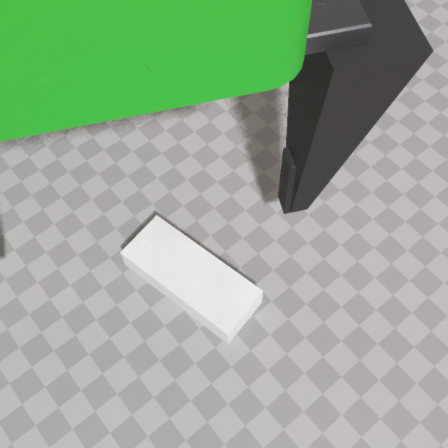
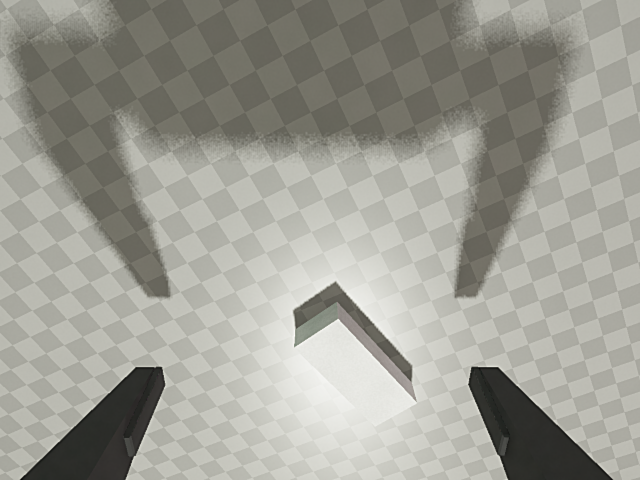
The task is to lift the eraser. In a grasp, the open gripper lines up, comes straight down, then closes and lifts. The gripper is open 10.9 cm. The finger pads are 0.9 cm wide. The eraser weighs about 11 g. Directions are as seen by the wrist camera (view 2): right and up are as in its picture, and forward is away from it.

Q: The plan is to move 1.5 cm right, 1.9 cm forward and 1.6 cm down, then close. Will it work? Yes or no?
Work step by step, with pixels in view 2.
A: Open fingertips: (217, 399) and (490, 399)
Their height above the table: 1.4 cm
Way in: clear.
Between the pads: nothing. They close 0.3 cm short of it.
Answer: No
